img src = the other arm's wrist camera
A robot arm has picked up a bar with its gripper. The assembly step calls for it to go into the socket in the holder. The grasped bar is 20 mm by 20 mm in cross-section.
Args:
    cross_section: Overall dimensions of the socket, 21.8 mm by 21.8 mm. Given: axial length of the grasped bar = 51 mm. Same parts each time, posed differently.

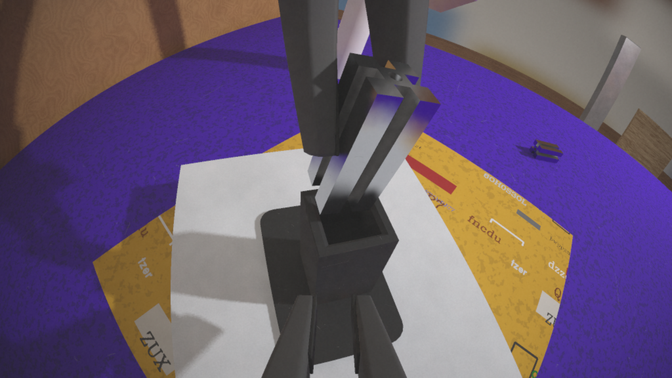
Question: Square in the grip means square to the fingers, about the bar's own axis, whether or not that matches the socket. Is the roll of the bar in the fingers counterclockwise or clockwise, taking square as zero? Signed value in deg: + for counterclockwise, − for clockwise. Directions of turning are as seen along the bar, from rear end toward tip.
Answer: -5

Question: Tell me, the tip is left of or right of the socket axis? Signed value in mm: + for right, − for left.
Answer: -5.6

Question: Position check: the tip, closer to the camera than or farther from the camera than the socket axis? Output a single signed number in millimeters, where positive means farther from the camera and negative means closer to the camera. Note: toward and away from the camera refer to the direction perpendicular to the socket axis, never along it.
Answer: 3.5

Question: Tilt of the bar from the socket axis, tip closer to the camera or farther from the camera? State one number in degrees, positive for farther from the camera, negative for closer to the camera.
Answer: 2

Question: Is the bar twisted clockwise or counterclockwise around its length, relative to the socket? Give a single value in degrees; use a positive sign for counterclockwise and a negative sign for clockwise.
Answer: 1
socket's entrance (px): x=348, y=214
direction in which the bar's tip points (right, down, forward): [-0.29, 0.60, 0.75]

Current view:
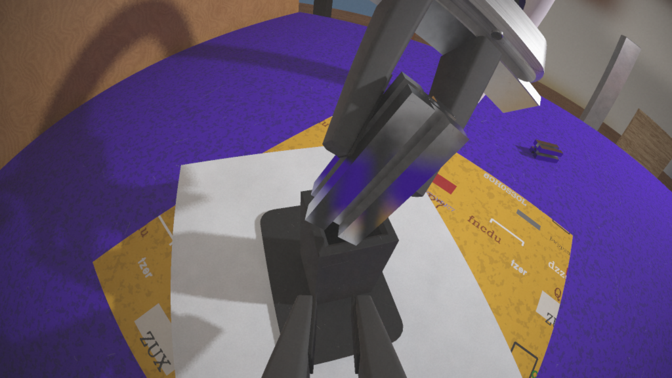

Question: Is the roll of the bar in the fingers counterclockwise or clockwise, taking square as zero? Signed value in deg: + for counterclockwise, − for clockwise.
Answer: -1

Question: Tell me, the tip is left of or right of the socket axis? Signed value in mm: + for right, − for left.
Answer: -5.3

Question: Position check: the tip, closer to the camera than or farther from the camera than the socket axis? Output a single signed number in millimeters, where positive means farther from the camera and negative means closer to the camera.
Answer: -7.9

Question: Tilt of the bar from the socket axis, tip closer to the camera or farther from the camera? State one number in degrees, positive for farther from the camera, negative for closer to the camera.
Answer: -10

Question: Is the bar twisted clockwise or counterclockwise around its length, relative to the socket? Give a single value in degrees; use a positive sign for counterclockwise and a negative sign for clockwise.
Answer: -24
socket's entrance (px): x=348, y=214
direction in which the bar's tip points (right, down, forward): [-0.54, 0.63, 0.56]

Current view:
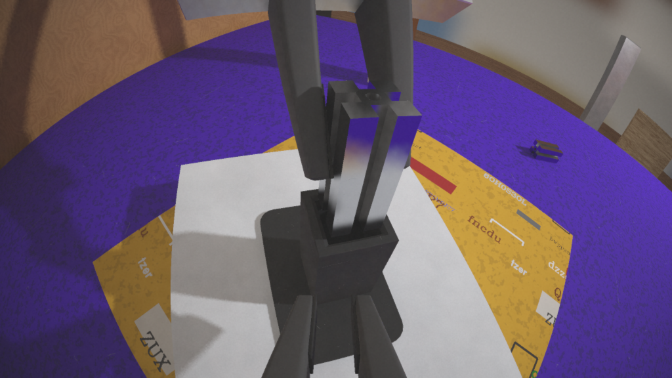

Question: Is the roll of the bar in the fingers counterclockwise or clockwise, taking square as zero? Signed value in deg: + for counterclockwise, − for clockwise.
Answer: 0

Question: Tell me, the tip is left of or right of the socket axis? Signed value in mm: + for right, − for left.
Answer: 0.0

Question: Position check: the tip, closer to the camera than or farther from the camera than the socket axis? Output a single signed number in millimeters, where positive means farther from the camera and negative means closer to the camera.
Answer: 0.0

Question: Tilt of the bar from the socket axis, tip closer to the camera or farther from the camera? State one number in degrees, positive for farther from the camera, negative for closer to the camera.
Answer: 0

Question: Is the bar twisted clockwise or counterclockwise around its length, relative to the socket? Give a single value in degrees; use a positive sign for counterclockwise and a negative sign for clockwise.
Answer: 0
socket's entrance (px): x=348, y=214
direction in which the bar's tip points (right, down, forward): [-0.10, 0.67, 0.74]

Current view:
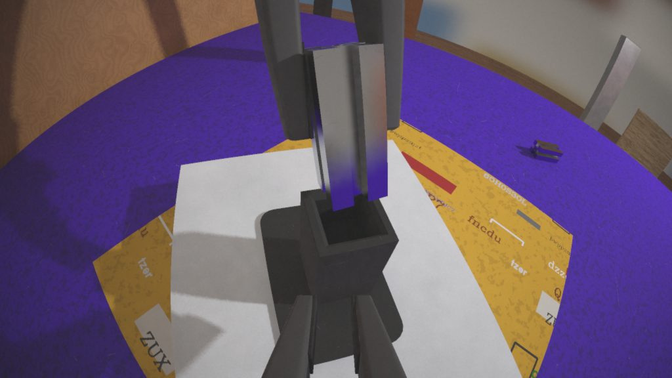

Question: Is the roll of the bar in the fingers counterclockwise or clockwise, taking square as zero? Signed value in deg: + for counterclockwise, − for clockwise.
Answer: -1

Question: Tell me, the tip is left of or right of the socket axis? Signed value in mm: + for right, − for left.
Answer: -1.0

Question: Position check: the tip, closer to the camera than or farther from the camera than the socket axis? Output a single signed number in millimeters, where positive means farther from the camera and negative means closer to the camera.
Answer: 1.6

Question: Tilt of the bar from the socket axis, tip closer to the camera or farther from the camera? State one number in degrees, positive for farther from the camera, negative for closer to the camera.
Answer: -13

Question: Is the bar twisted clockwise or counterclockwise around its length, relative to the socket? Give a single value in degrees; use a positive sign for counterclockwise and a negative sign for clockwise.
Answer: 2
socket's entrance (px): x=348, y=214
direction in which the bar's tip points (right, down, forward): [0.10, 0.84, 0.54]

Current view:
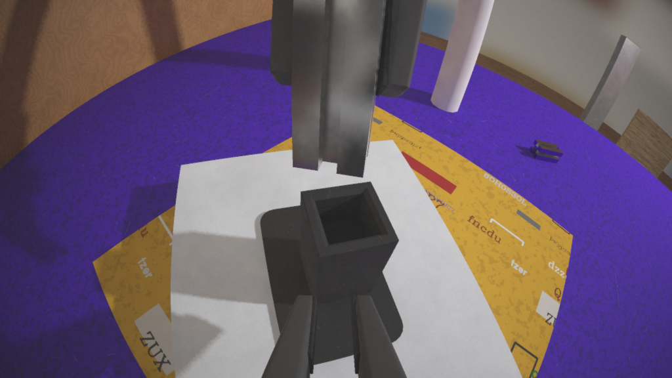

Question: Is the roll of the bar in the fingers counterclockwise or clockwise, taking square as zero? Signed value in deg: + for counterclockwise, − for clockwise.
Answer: -9

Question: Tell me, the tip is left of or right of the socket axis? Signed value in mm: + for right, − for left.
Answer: -8.2

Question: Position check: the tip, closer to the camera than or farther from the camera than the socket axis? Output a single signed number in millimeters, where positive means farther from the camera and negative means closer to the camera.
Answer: -3.6

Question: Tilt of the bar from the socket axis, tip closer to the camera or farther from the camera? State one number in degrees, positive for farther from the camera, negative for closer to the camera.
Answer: -12

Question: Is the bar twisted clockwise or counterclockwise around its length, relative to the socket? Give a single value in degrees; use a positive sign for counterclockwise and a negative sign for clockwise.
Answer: -28
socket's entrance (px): x=348, y=214
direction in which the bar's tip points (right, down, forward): [-0.06, 0.82, 0.57]
